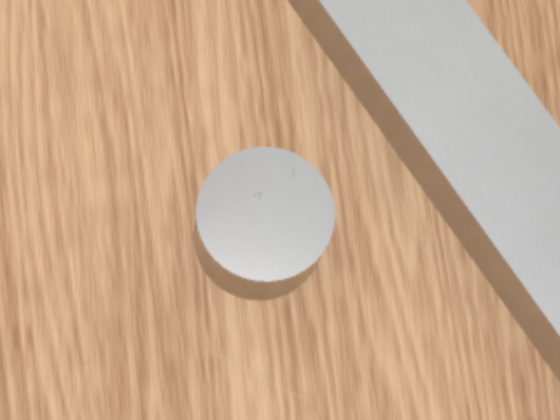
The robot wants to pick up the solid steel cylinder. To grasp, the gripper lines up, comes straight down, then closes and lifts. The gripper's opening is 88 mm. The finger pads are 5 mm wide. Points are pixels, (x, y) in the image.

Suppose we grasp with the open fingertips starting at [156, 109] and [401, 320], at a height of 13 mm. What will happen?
It's held firmly, and lifts cleanly.
